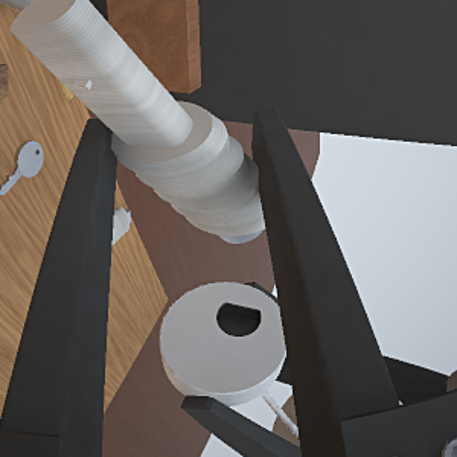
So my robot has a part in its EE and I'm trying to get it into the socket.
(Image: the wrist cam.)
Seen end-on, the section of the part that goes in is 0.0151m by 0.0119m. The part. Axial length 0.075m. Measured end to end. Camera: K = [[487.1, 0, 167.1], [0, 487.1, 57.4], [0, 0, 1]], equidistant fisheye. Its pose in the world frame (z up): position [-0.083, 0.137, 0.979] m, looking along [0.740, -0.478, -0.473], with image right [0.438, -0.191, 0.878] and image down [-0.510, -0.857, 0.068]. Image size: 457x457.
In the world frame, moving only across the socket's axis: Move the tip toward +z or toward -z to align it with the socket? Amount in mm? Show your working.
Move to the right ≈ 1.0 mm, along [0.28, -0.14, 0.95]
Move further from the camera ≈ 4.0 mm, along [0.96, 0.04, -0.27]
z: 1.0 × 0.95 + 4.0 × -0.27 = -0.1 mm
Final answer: -z, 0.1 mm

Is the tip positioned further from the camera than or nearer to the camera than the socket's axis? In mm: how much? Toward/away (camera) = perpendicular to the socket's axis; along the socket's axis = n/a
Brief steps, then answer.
Tip at x=244, y=219, socket at x=238, y=317
Gap along the axis ≈ 63.6 mm
Pushed straight in, it lands at x=235, y=326
Its miss has a component of 9.6 px nearer to the camera
Scale that way ≈ 2.42 px/mm
Offset = 9.6 / 2.42 = 4.0 mm
Final answer: Nearer, 4.0 mm

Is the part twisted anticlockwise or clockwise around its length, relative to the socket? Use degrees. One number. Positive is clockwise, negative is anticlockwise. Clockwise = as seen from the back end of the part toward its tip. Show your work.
Across its tip, its midline runs from x=238, y=237 to x=251, y=201
Matched to the socket, that would run from x=240, y=237 to x=248, y=201
So it's rolled about 8° clockwise
Final answer: +8

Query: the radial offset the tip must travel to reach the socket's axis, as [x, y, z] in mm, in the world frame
[4.1, 0.0, -0.2]

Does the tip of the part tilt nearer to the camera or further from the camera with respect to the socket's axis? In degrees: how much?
Further, 12 deg

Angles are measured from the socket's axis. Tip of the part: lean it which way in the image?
Left

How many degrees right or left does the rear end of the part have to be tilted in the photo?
27° right.

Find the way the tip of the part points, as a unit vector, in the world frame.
[0.30, -0.92, 0.26]

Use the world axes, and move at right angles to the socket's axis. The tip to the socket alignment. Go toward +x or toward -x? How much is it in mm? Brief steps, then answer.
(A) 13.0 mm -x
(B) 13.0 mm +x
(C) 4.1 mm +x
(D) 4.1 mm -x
Move to the right ≈ 1.0 mm, along [0.28, -0.14, 0.95]
Move further from the camera ≈ 4.0 mm, along [0.96, 0.04, -0.27]
x: 1.0 × 0.28 + 4.0 × 0.96 = 4.1 mm
Final answer: C

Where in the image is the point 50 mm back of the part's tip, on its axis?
x=129, y=103

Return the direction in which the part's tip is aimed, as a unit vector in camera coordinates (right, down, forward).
[0.53, 0.65, 0.54]

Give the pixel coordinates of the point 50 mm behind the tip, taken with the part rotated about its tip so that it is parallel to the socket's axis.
x=254, y=53

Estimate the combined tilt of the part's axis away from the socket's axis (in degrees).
29 deg
